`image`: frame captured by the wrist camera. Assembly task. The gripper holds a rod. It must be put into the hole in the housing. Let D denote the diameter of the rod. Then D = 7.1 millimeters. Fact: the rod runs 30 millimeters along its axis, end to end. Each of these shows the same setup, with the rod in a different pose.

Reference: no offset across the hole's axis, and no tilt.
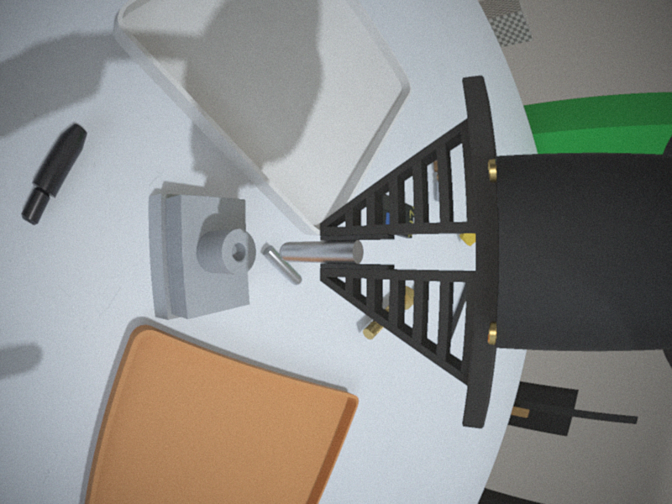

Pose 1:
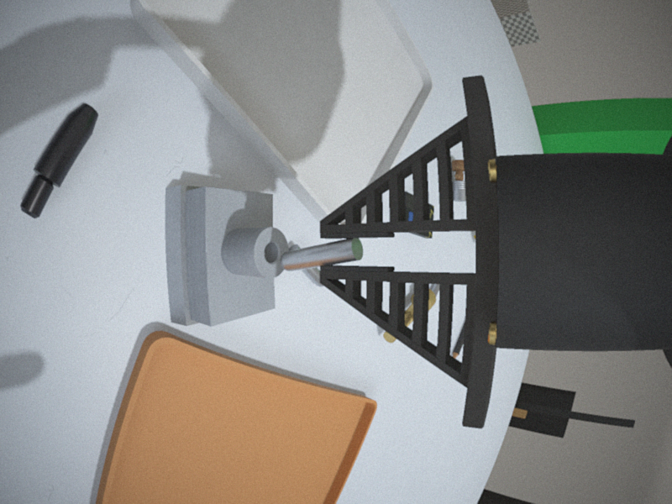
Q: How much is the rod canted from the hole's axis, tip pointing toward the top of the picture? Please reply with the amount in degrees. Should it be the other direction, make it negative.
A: -10
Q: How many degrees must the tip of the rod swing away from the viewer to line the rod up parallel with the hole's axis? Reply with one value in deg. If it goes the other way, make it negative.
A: -1
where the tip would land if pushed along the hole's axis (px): [273, 262]

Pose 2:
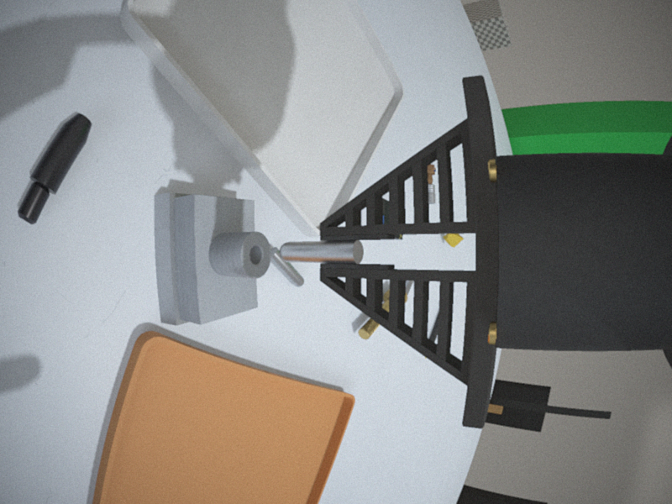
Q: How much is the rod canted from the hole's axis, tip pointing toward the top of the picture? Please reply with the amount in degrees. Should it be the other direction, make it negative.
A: 0
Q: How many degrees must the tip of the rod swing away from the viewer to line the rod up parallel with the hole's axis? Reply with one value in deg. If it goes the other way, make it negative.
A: -5
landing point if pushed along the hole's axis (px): [250, 251]

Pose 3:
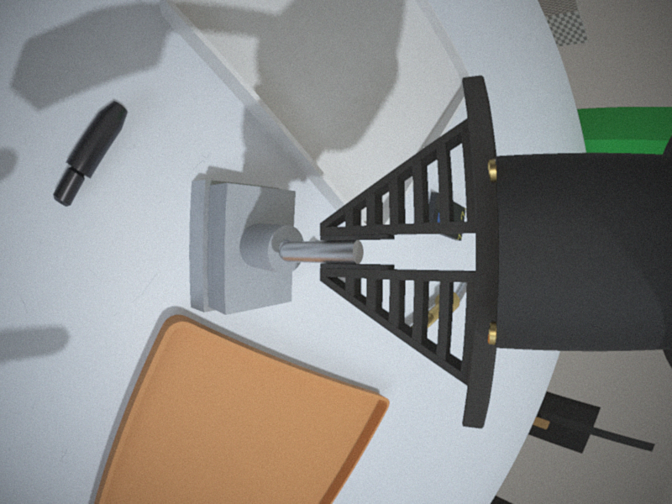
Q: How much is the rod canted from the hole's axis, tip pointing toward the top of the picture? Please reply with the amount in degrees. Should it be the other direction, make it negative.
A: -6
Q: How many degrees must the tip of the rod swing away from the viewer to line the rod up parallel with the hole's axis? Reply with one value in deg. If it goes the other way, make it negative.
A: 7
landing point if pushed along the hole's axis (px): [275, 251]

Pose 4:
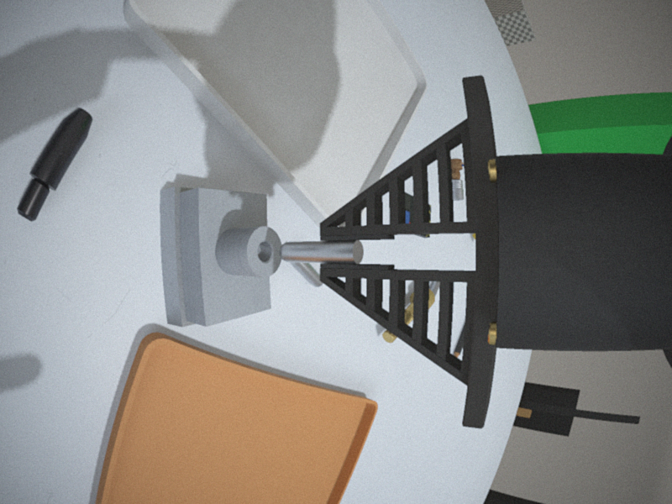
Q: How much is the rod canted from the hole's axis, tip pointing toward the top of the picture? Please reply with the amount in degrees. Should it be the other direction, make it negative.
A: 0
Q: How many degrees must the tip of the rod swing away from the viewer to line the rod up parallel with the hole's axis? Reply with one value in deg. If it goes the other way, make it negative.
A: 0
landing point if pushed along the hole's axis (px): [269, 252]

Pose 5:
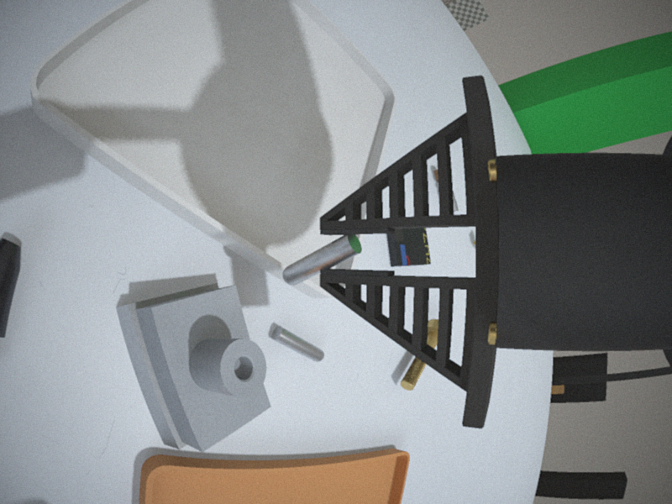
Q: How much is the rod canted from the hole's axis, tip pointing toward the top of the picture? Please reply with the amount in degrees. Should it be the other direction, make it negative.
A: -12
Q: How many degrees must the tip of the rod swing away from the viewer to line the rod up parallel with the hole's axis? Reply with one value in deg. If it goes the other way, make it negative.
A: -2
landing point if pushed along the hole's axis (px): [281, 279]

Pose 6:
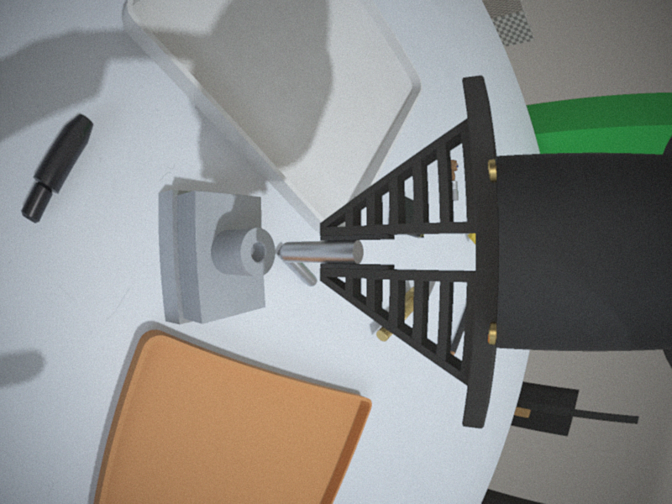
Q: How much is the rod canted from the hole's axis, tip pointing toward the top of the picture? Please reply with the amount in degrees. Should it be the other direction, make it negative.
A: 0
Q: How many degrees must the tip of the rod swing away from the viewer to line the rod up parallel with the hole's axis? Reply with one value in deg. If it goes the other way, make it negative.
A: 0
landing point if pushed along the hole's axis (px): [259, 251]

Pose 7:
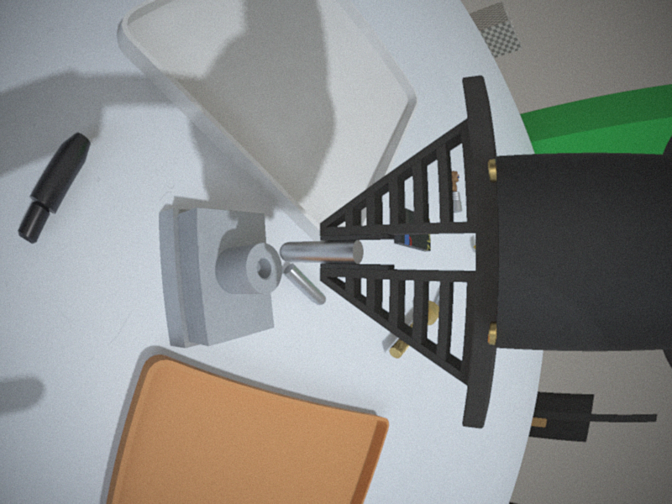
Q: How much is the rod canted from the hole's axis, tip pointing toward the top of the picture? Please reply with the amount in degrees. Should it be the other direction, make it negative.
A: 5
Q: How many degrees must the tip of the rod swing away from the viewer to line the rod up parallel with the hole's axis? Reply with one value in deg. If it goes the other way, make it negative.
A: 0
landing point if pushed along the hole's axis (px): [268, 253]
